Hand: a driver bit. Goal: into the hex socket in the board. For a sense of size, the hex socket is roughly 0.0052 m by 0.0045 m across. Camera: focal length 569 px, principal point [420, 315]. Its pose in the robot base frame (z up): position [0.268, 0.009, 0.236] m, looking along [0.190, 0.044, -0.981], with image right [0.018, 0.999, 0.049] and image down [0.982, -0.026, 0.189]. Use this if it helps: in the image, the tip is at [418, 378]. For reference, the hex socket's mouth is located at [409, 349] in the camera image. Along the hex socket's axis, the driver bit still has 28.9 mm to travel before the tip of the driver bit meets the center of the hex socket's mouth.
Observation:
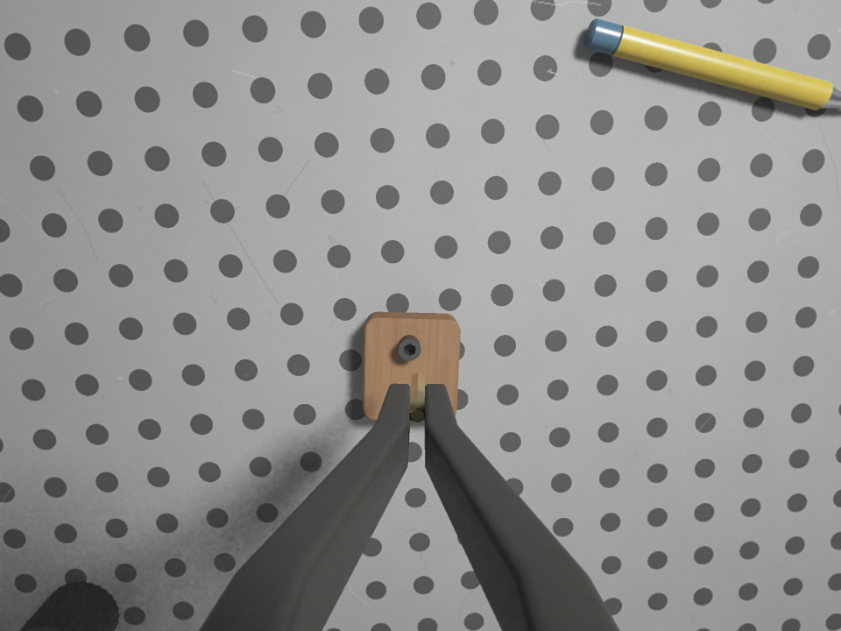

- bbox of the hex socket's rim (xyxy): [403, 343, 415, 355]
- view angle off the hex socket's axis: 14°
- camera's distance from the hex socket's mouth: 22.1 cm
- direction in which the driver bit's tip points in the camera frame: [0.01, -0.22, 0.97]
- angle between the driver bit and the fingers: 0°
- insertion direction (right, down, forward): [-0.05, -0.19, 0.98]
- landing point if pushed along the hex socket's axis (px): [414, 356]
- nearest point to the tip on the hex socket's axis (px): [412, 371]

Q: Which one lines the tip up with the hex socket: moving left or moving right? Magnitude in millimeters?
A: left, 2 mm

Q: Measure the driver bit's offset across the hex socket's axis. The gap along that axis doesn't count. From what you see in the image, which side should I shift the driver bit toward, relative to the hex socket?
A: The left

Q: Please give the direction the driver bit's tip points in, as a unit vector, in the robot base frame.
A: [-0.03, 0.05, -1.00]

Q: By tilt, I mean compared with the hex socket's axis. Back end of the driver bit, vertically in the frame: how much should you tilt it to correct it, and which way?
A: 2°, up

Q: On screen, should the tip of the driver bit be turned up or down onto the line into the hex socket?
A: down

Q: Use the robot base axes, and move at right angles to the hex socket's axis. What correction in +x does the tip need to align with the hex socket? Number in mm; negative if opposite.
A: -3

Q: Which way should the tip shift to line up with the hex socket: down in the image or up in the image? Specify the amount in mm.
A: up, 3 mm

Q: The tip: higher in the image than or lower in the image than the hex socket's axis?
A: lower

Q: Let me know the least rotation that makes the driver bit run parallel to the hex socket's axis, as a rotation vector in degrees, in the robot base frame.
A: [-3, -2, 0]
